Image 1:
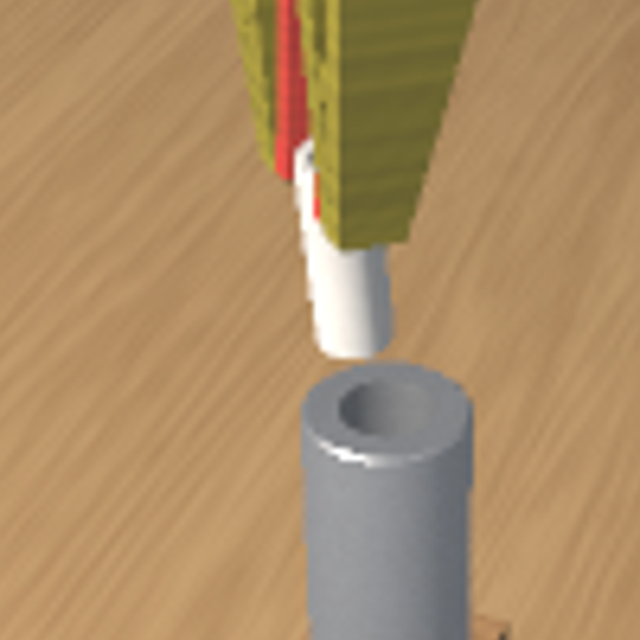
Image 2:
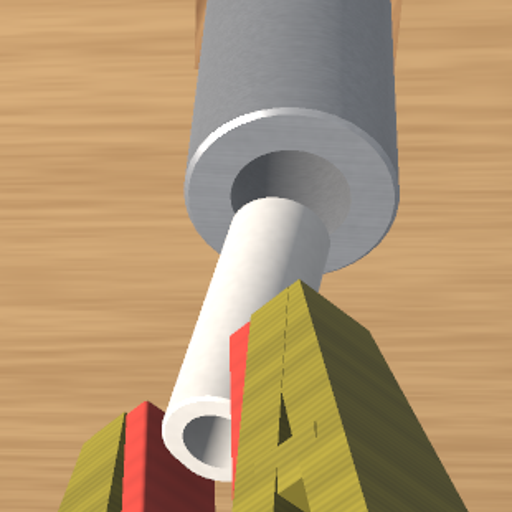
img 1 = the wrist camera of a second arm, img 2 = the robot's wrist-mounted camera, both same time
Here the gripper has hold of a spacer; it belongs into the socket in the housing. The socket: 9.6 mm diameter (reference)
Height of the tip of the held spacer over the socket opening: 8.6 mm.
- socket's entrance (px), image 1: (386,408)
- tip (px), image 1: (355,333)
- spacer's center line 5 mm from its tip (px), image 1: (351,294)
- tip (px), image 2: (279,238)
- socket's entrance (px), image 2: (290,198)
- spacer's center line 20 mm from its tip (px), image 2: (222,424)
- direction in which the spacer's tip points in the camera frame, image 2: [0.26, -0.56, 0.79]
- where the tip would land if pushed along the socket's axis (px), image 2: (283,169)
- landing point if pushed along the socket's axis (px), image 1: (357,405)
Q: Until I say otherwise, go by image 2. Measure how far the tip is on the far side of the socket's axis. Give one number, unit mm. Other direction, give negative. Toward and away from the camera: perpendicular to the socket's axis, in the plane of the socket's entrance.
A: -2.9
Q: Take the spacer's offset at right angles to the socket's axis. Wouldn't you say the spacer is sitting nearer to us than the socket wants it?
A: Yes
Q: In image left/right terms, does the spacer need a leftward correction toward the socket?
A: No
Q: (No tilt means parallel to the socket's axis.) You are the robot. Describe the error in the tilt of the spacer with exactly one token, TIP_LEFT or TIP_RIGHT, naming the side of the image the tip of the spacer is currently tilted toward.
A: TIP_RIGHT
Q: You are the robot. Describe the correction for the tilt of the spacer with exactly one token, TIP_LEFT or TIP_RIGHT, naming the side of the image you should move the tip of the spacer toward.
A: TIP_LEFT
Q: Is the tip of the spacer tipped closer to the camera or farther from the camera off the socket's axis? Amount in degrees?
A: farther, 1°
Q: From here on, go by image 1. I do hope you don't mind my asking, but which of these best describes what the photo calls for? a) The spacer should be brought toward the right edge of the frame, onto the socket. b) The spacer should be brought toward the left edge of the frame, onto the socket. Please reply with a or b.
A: a
